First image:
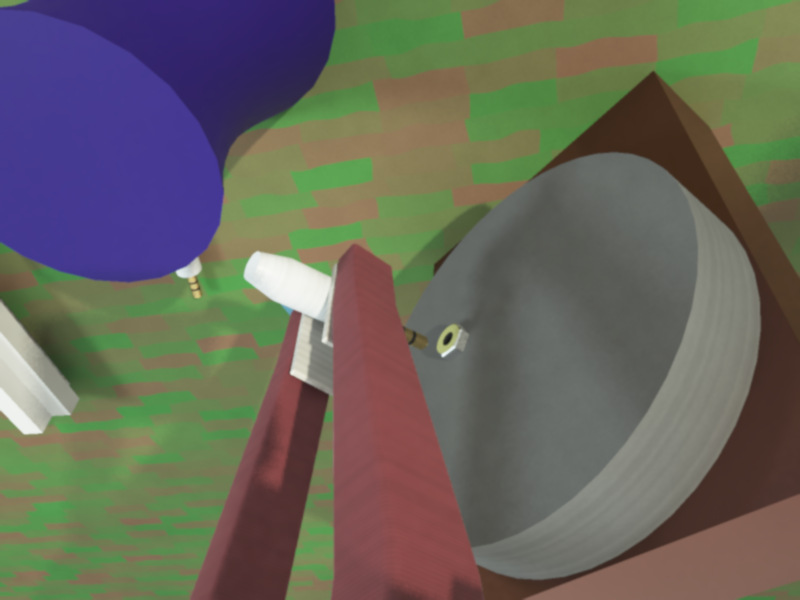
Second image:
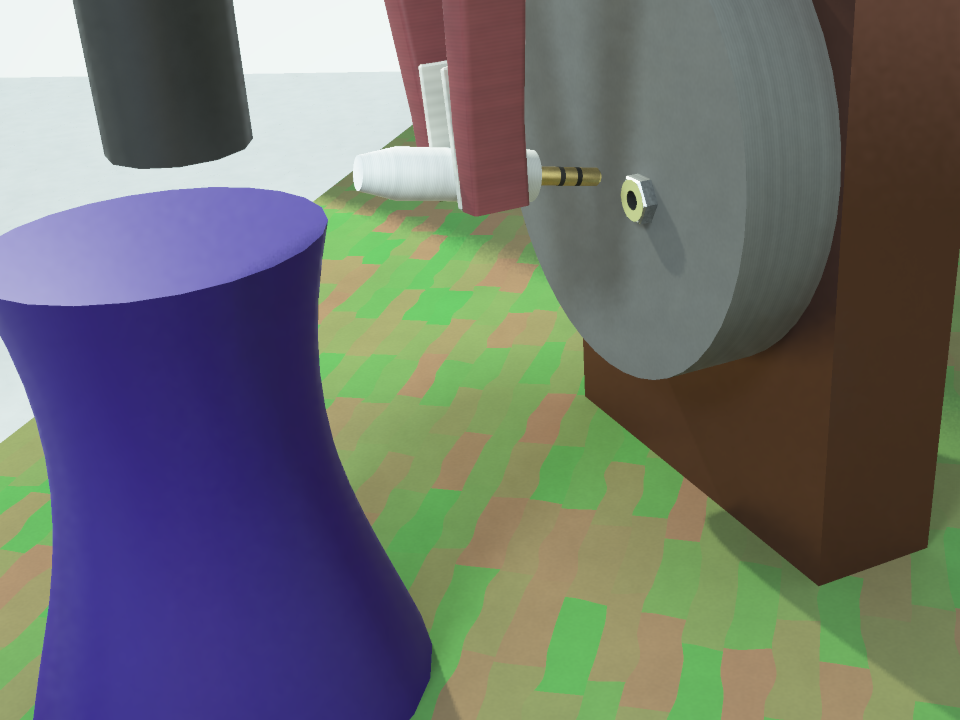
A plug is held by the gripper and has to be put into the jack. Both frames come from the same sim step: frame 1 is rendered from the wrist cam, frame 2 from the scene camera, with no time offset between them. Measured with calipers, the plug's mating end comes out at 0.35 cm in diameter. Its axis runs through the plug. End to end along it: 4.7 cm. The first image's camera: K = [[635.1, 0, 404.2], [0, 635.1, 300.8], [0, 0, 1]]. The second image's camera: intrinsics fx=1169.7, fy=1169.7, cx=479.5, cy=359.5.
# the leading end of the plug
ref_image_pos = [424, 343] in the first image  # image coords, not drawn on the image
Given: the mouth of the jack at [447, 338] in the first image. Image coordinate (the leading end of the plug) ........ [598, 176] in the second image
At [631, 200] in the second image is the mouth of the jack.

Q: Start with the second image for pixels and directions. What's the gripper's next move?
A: Swing the plug's tail end 11° down in the image, pivoting on its tip. Shift the plug 5.7 mm down in the image and 2.2 mm away from the camera. Then guide it straight in.
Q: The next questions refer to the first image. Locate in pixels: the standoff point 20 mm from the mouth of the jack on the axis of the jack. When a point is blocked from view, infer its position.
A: [385, 300]
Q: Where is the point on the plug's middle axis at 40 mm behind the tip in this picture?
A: [282, 279]
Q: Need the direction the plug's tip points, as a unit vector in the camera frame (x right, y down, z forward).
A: [0.75, 0.37, 0.54]
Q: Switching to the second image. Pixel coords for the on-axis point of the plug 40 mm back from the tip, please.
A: [397, 173]
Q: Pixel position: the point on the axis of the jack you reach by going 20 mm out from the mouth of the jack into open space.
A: [539, 219]
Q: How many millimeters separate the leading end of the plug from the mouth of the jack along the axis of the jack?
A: 7.3 mm
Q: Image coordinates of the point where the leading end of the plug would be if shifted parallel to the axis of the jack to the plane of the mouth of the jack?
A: [631, 170]
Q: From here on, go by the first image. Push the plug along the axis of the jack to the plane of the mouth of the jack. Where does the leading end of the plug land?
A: [447, 357]
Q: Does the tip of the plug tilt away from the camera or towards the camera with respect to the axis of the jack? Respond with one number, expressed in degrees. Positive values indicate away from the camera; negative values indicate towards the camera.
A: 9
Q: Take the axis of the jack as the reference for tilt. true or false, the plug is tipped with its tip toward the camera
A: false
